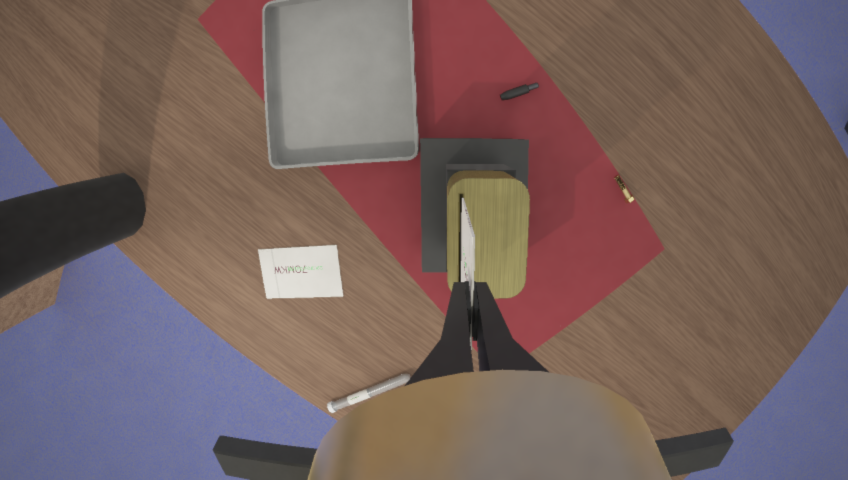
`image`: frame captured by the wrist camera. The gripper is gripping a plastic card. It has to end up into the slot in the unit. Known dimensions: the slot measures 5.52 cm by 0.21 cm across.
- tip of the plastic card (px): (462, 247)
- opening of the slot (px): (461, 241)
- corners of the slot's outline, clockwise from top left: (459, 194), (463, 194), (462, 286), (458, 286)
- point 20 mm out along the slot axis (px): (462, 251)
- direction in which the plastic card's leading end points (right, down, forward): [0.05, -0.24, 0.97]
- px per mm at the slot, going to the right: 1.7
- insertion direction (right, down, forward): [0.05, -0.24, 0.97]
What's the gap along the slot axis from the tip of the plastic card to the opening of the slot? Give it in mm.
Unclear when looking along the axis: probably 7 to 33 mm. A look from the side would help.
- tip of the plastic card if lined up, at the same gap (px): (462, 249)
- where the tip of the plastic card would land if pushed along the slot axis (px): (461, 240)
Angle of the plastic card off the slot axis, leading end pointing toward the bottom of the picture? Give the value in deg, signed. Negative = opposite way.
0
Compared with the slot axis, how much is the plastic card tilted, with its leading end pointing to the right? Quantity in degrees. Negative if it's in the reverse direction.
0
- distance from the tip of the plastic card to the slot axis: 0.6 mm
